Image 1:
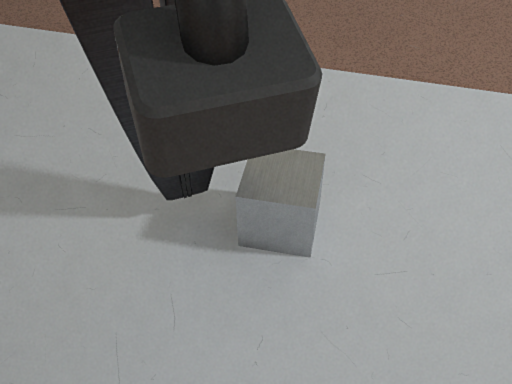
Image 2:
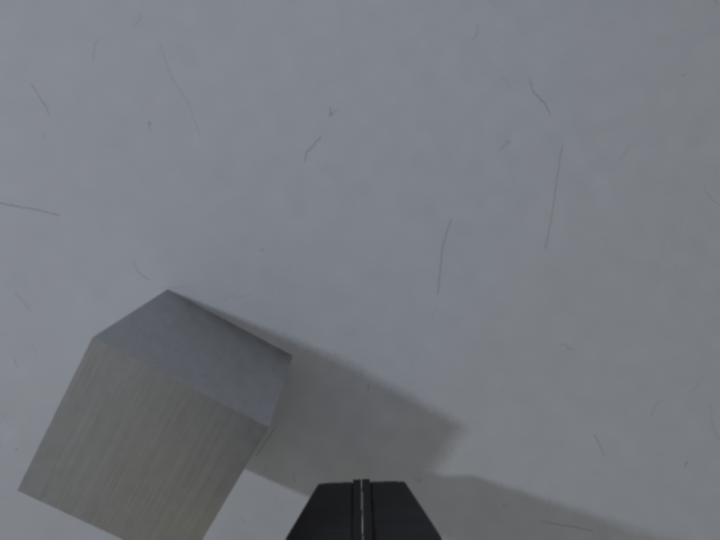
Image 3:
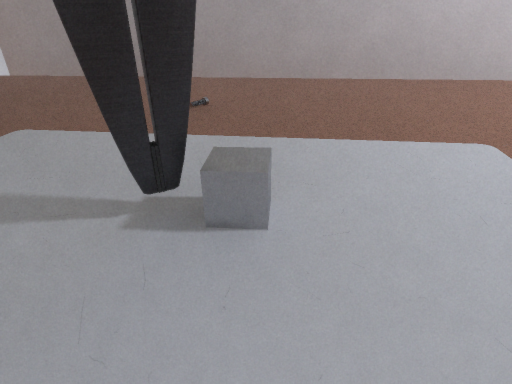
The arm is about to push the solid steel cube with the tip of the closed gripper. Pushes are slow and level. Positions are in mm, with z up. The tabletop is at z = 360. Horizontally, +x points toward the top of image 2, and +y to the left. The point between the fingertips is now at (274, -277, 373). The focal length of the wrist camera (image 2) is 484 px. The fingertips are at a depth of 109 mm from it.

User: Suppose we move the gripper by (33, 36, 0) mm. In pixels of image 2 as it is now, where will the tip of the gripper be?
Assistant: (192, 359)

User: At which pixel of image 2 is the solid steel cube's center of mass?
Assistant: (175, 412)

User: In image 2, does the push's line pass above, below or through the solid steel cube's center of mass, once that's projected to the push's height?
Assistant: Above it

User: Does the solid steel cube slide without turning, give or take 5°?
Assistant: No.

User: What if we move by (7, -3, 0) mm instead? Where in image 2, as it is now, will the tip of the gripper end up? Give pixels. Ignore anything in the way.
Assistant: (375, 467)
